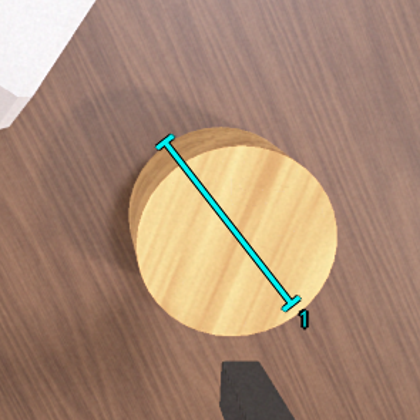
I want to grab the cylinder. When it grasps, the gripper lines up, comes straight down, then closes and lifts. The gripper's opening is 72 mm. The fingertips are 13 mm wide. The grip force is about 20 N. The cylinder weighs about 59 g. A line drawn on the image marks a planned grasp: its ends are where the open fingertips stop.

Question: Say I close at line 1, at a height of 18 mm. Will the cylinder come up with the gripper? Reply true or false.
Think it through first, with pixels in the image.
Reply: Open fingertips: (164, 141) and (291, 303)
Way in: clear.
The fingers overlap it by 13 mm from their tips.
Width at the pads: 62 mm
Once gripped, the pads press on it head-on.
Weight: about 59 g
Center of mass: (226, 227), 1 mm horizontally from the middle of where it's gripped
The pads can hold that.
Answer: true
